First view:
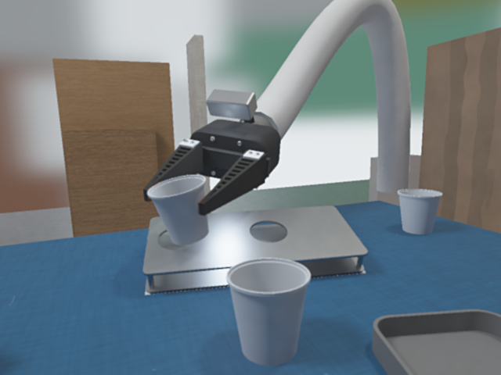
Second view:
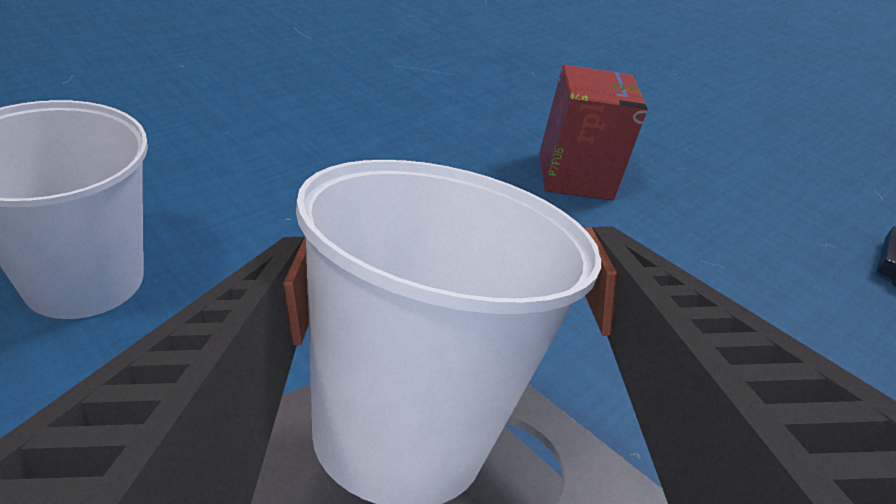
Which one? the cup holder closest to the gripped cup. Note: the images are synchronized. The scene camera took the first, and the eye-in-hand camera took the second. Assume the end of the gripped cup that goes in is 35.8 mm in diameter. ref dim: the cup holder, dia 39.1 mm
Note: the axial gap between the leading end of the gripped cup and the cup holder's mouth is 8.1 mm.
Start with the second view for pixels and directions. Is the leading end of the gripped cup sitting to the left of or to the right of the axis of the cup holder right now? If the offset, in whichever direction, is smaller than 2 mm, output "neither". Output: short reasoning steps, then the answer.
Leading end at (398, 438), cup holder at (472, 469)
Gap along the axis ≈ 8.1 mm
Pushed straight in, it lands at (401, 468)
Its miss has a component of 70.7 px to the left
Scale that way ≈ 4.67 px/mm
Offset = 70.7 / 4.67 = 15.1 mm
So: left

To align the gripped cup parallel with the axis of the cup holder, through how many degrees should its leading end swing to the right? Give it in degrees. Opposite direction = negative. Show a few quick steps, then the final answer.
Leading end at (398, 438)
50 mm back along its center line: (450, 226)
If it were straight, that would be at (381, 216)
The difference has a component of 68.8 px to the right
At about 5.68 px/mm, that's 68.8 / 5.68 = 12.1 mm
Its back end leans asin(12.1 / 50) = 14° that way, so its leading end points to the left
So: 14

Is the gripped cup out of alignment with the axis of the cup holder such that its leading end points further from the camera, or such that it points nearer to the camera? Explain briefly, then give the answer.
If it were straight, the gripped cup would be seen about 49° from end-on
It's seen about 47° from end-on
Its back end leans 49 - 47 = 2° nearer to the camera, so its leading end points further from the camera
So: further

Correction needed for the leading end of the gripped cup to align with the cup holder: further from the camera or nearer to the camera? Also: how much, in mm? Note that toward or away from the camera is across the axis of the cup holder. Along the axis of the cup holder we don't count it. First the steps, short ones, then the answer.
The second view: leading end at (398, 438), cup holder at (472, 469)
The first view: leading end at (190, 235), cup holder at (177, 237)
Let g be the gap along the axis, d the offset away from the second view's camera, and s the offset to the right in the second view
s ≈ -15.1 mm
In the second view it looks 6.2 mm out along the axis: 0.73 g + 0.69 d + 0.05 s = 6.2
In the first view it looks 1.2 mm out along the axis: 0.81 g - 0.49 d + 0.31 s = 1.2
Solving: g = 8.1 mm, d = 1.5 mm
So: nearer, 1.5 mm

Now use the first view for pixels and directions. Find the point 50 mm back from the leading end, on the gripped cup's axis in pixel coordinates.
(177, 187)

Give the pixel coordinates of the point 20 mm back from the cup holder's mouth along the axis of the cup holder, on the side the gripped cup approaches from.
(176, 220)

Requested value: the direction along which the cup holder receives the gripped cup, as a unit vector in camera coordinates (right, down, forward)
[-0.03, 0.88, 0.47]

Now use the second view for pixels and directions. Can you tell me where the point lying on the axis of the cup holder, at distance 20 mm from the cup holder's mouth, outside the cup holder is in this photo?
(470, 392)

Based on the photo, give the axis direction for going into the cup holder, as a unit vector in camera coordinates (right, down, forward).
[0.03, 0.91, 0.42]

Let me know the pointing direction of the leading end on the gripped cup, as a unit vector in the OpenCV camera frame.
[-0.22, 0.87, 0.44]

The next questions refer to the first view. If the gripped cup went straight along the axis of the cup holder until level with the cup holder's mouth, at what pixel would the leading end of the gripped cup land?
(191, 242)
